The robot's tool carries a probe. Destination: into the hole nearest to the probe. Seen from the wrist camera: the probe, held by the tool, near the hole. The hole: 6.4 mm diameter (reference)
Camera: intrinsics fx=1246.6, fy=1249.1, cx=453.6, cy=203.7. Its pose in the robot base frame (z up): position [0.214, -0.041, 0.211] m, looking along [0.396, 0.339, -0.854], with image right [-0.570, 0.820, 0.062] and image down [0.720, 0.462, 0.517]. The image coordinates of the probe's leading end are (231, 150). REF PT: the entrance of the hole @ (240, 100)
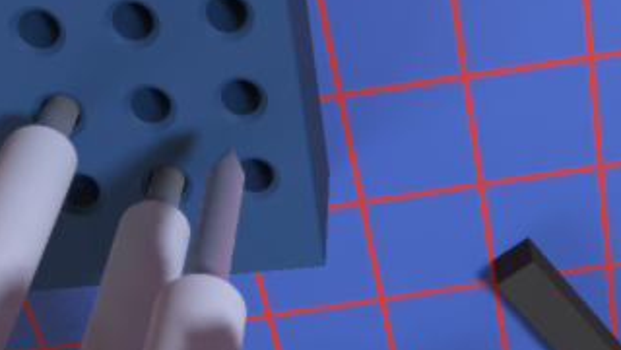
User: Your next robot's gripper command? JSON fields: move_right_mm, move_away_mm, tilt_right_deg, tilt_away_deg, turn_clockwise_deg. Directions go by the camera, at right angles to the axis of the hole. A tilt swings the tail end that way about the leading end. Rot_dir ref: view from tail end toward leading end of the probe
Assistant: {"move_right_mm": 0.0, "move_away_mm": 0.1, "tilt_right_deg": 0, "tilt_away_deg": 0, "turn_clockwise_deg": 0}
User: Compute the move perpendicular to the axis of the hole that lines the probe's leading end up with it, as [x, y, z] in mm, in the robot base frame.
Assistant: [0.1, 0.1, 0.0]
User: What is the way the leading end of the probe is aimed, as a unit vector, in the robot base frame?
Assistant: [0.00, 0.00, -1.00]
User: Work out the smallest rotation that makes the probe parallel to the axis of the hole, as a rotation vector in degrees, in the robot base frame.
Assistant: [0, 0, 0]
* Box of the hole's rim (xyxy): [220, 82, 260, 118]
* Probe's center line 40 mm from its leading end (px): (200, 311)
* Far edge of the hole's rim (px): (237, 118)
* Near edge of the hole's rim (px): (244, 82)
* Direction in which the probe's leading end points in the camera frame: [-0.06, -0.52, 0.85]
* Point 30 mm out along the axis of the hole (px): (222, 198)
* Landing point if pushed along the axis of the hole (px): (240, 100)
